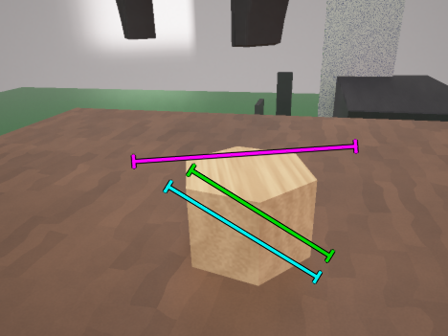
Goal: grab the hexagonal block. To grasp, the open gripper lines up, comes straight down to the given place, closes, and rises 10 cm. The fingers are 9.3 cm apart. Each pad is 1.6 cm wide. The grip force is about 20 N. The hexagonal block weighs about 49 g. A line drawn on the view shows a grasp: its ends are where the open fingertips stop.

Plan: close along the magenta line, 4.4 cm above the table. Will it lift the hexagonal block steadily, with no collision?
No
